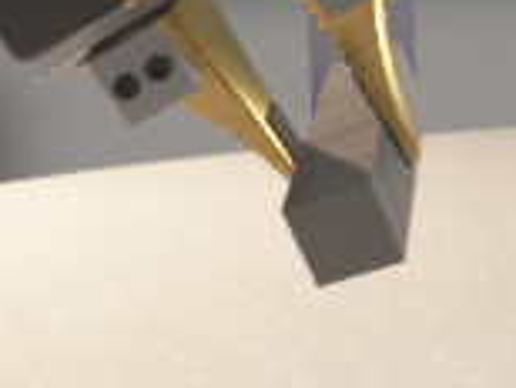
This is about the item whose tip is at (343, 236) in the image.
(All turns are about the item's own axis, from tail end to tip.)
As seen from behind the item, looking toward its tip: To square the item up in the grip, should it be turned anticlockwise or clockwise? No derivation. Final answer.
Clockwise
